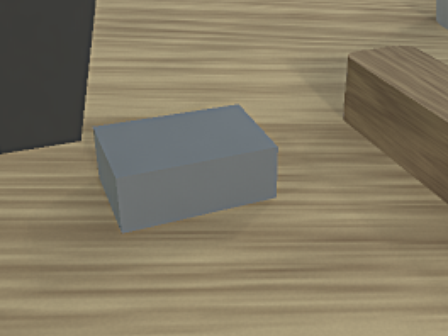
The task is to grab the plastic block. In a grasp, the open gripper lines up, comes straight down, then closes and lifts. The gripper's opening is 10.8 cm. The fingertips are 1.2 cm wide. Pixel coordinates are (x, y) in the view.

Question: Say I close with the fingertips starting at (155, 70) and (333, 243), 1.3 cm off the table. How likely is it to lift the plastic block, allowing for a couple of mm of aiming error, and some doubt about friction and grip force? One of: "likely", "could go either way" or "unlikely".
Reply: likely
